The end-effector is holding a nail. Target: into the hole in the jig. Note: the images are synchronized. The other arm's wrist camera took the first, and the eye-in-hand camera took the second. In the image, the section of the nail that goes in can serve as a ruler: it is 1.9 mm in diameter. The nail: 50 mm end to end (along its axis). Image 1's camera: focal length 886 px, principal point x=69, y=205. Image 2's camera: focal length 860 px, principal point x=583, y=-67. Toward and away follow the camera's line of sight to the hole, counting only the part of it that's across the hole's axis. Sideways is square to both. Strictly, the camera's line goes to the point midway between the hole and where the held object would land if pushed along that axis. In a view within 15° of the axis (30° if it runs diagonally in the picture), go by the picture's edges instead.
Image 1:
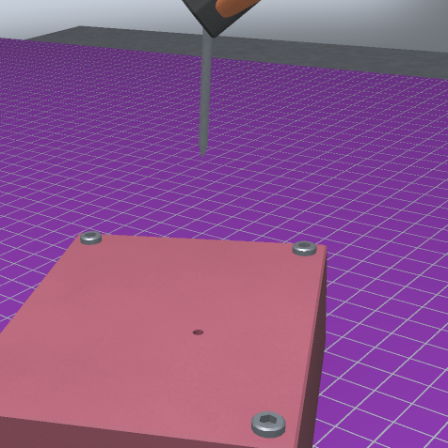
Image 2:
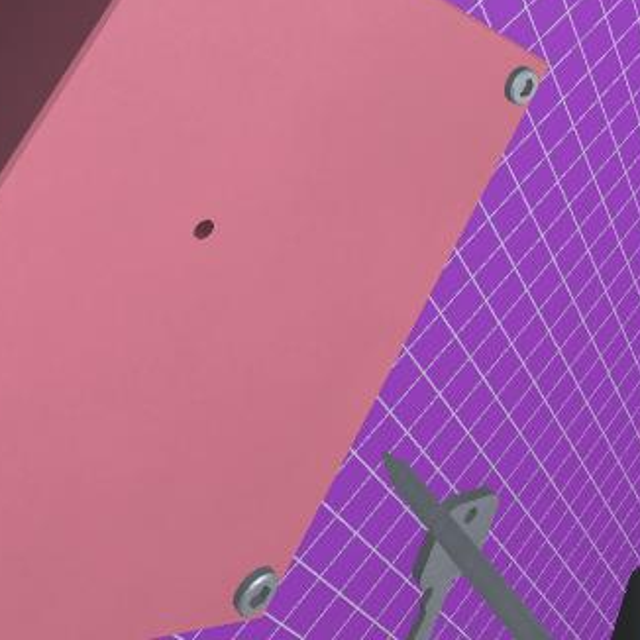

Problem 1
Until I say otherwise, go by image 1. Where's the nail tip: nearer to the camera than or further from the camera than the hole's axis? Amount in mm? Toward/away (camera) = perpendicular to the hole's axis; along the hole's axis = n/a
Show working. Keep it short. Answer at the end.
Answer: Image 1: tip at x=202, y=157, hole at x=198, y=332
Image 2: tip at x=382, y=452, hole at x=203, y=229
Let g be the gap along the axis, d the offset away from image 1's camera, and s the offset to the right in image 1
s ≈ 2.3 mm
In image 1 it looks 36.2 mm out along the axis: 0.87 g + 0.49 d = 36.2
In image 2 it looks -2.2 mm across the axis (right is positive): -0.81 d - 0.58 s = -2.2
Solving: g = 41.0 mm, d = 1.1 mm
So: further, 1.1 mm
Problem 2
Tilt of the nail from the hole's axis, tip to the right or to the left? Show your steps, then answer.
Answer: Tip at x=202, y=157
20 mm back along its center line: x=206, y=62
If it were straight, that would be at x=199, y=63
The difference has a component of 6.9 px to the right
At about 5.03 px/mm, that's 6.9 / 5.03 = 1.4 mm
Its tail end leans asin(1.4 / 20) = 4° that way, so its tip points to the left
So: left
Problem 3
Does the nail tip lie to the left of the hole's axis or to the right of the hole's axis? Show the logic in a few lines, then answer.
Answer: Tip at x=202, y=157, hole at x=198, y=332
Gap along the axis ≈ 40.8 mm
Pushed straight in, it lands at x=208, y=329
Its miss has a component of 10.5 px to the right
Scale that way ≈ 4.5 px/mm
Offset = 10.5 / 4.5 = 2.3 mm
So: right
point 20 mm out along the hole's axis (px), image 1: x=195, y=251
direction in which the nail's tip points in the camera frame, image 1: [0.02, 0.94, 0.35]
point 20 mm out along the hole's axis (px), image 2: x=288, y=316
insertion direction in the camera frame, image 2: [-0.73, -0.24, 0.64]
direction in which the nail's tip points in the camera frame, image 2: [-0.69, -0.23, 0.69]
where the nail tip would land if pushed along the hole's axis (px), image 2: x=182, y=237
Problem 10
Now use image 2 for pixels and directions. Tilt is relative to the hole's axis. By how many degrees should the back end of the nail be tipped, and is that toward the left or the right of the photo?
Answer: 3°, toward the right.
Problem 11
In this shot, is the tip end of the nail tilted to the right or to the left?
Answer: It's tilted to the right.
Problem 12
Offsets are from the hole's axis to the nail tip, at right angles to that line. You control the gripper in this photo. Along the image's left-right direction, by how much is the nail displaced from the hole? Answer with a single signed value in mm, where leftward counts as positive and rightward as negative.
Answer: +2.2 mm
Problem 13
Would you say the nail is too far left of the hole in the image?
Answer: Yes
